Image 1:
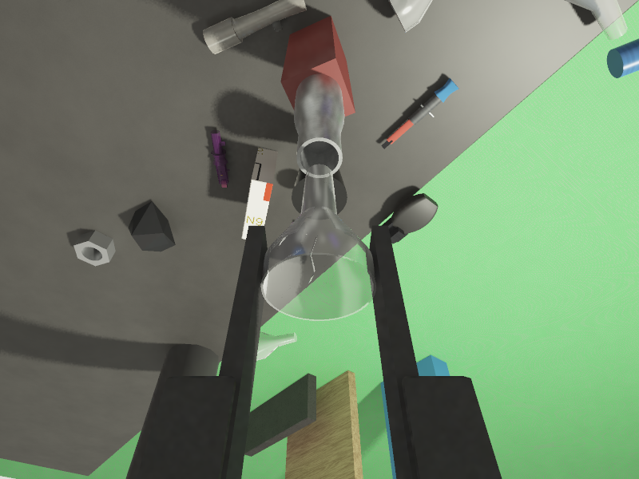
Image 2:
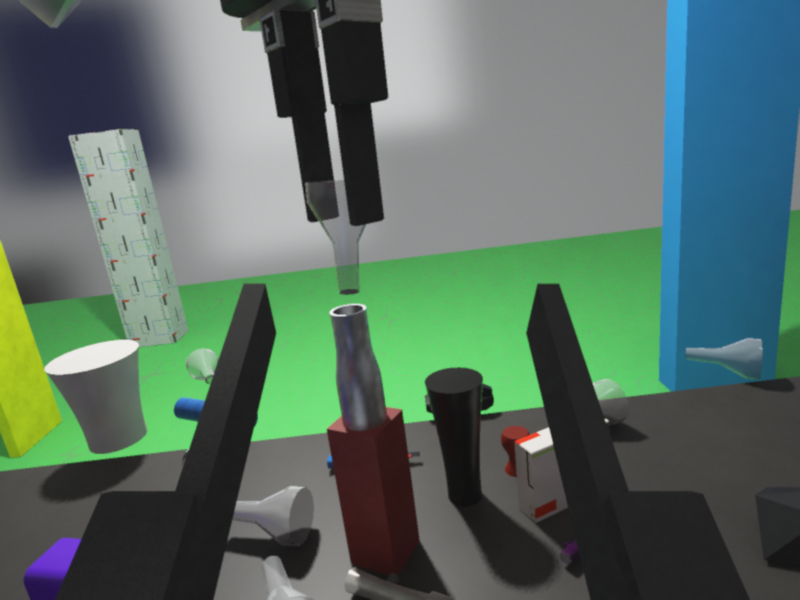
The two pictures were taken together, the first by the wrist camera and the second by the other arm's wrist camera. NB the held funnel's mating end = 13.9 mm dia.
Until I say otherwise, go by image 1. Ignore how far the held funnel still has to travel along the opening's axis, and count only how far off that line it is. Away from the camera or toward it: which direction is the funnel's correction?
Toward the camera.
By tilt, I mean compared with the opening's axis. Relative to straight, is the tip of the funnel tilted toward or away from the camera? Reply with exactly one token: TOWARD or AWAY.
TOWARD
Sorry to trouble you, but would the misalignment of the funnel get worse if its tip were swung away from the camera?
No
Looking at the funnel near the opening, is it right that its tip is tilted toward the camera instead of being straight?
Yes
